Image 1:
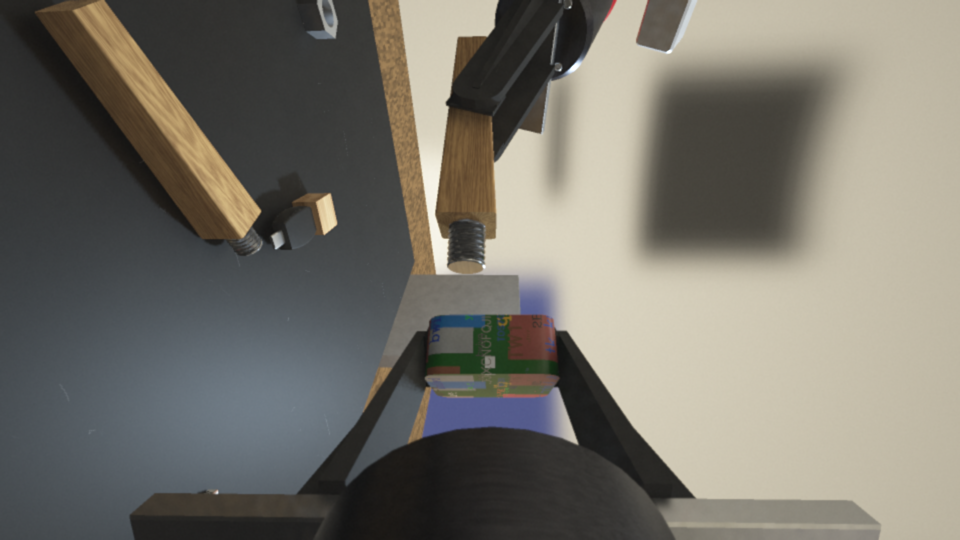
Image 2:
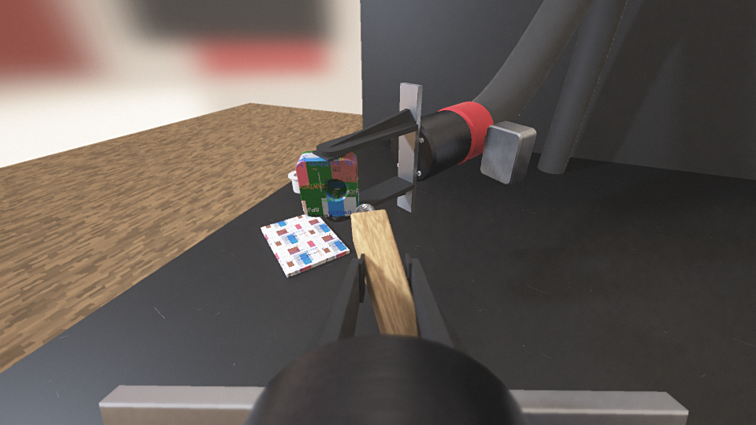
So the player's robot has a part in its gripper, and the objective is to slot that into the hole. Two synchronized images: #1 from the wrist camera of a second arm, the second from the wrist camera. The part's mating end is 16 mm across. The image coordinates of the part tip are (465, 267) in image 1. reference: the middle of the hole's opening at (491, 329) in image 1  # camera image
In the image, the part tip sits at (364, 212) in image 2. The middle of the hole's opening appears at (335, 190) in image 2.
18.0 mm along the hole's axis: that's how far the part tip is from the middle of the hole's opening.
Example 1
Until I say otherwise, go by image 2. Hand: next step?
Swing the part's rear end 9 degrees left and 2 degrees to the far side, pivoting on its tip. Move the part 24 mm left and 7 mm to the near side. Then slide it straight in.
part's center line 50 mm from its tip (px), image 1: (469, 164)
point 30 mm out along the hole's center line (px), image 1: (490, 269)
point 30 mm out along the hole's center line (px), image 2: (332, 211)
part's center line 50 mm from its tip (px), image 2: (377, 254)
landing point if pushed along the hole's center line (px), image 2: (364, 199)
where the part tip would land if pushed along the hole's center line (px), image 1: (464, 309)
